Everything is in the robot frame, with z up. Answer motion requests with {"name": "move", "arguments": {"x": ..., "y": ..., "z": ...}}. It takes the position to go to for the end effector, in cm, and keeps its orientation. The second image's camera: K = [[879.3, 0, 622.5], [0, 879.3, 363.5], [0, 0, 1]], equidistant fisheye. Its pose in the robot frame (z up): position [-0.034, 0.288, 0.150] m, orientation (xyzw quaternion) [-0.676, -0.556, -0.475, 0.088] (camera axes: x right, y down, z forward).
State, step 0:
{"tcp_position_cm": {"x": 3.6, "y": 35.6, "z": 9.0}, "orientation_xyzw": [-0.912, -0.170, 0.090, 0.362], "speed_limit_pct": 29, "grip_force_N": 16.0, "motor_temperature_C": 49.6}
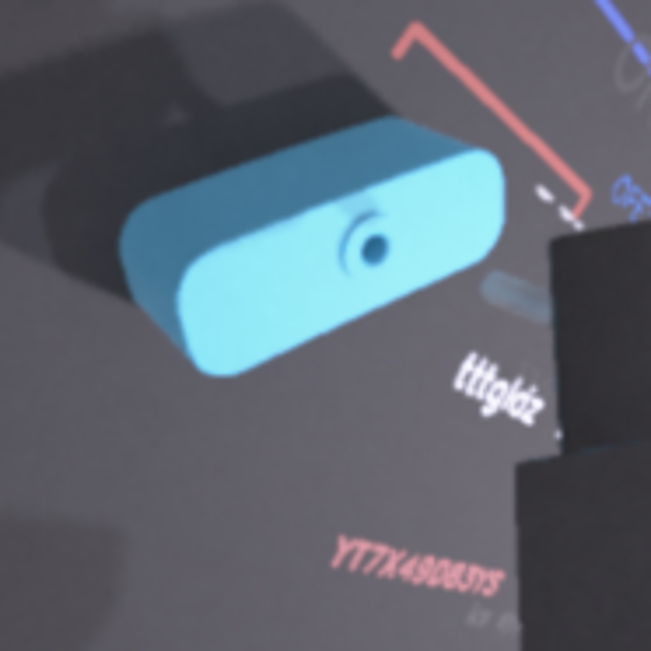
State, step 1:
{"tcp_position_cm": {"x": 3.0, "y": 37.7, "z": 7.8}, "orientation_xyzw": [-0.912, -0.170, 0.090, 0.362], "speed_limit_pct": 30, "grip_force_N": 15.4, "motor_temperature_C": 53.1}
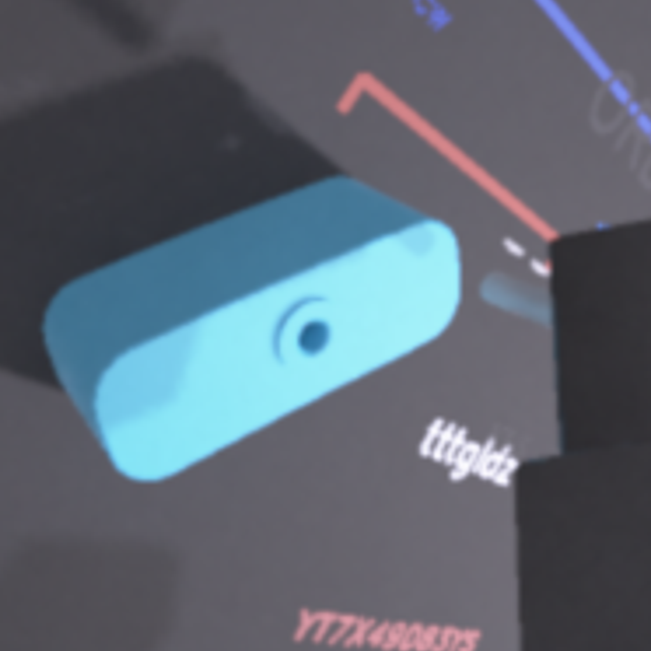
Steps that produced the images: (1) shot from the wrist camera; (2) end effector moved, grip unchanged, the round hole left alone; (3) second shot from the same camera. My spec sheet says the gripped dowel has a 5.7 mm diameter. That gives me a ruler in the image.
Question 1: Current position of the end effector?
{"x": 3.0, "y": 37.7, "z": 7.8}
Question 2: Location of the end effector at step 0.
{"x": 3.6, "y": 35.6, "z": 9.0}
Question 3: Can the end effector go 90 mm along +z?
{"name": "move", "arguments": {"x": 3.0, "y": 37.7, "z": 16.8}}
